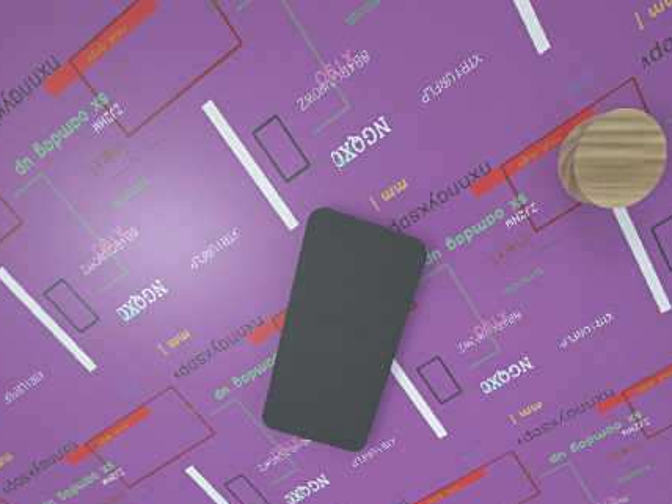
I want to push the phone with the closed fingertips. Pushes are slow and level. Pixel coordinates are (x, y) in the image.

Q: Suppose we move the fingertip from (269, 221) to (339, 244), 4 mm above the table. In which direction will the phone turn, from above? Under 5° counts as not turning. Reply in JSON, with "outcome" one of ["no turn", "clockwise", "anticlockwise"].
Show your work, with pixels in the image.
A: In the image, it goes mostly right.
The center of mass is at (340, 339).
The push's line passes above the center of mass.
Pushing right, above the center of mass, turns it clockwise.
Answer: {"outcome": "clockwise"}
